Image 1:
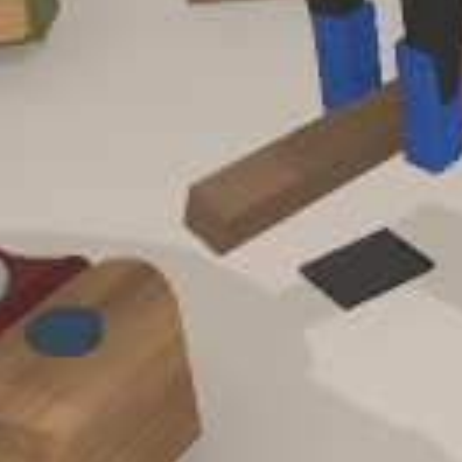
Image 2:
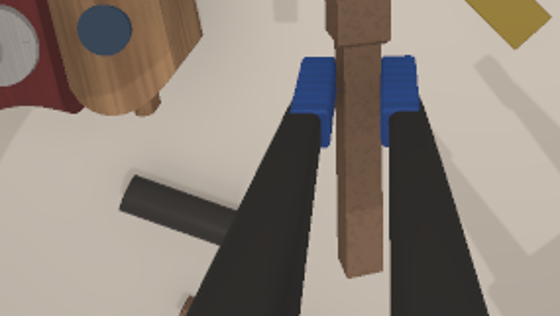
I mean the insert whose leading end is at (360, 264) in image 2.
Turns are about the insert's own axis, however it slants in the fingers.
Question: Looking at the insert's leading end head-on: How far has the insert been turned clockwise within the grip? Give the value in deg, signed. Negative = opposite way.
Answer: +18
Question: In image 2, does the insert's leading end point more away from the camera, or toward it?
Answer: Away
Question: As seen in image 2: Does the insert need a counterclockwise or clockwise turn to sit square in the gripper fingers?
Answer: Clockwise
